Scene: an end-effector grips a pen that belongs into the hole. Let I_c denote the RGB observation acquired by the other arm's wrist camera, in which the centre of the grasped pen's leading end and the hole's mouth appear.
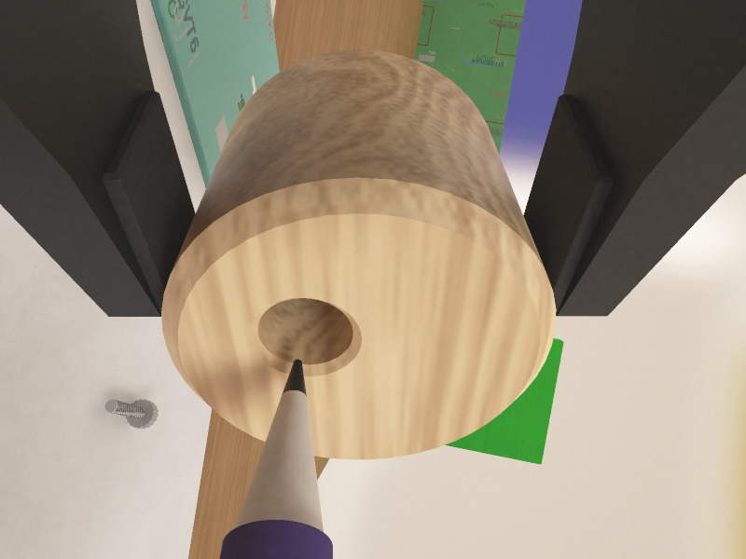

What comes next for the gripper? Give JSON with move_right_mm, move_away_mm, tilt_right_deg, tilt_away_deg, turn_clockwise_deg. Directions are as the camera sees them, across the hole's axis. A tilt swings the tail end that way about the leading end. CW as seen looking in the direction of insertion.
{"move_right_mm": 0.5, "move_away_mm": -3.8, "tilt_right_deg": 0, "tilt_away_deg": 2, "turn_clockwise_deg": 0}
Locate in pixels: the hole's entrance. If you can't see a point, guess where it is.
[304, 339]
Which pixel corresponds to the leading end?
[297, 362]
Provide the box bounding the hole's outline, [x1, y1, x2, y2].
[256, 304, 352, 370]
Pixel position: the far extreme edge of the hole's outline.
[301, 370]
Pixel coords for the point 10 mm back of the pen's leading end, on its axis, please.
[290, 432]
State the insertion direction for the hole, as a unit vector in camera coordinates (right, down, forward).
[-0.01, -0.65, 0.76]
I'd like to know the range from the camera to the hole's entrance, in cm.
6.4 cm
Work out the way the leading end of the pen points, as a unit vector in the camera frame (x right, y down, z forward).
[-0.03, -0.62, 0.78]
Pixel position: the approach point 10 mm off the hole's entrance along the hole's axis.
[297, 411]
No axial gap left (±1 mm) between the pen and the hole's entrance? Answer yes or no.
yes
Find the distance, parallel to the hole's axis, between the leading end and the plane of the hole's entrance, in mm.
0.2 mm
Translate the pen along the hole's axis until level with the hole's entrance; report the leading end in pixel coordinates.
[298, 361]
